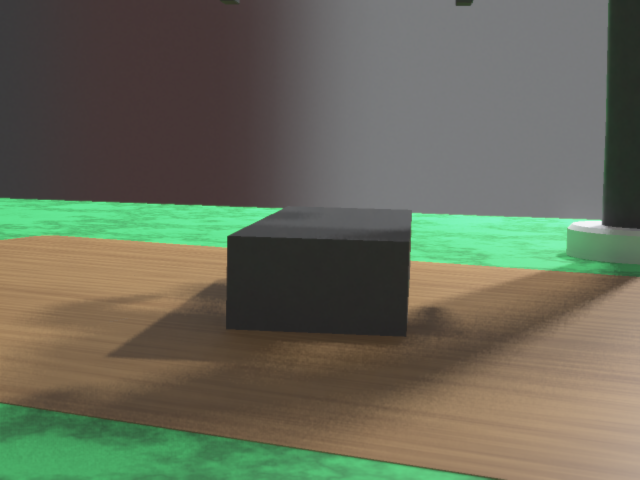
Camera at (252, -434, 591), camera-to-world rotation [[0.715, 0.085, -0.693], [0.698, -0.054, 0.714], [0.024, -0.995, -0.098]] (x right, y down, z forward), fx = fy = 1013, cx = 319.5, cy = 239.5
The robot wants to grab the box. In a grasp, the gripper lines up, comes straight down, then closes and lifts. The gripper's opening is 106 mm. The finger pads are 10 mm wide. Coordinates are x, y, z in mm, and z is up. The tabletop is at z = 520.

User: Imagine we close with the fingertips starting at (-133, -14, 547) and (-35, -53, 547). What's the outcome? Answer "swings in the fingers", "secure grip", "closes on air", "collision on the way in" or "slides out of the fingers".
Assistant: slides out of the fingers
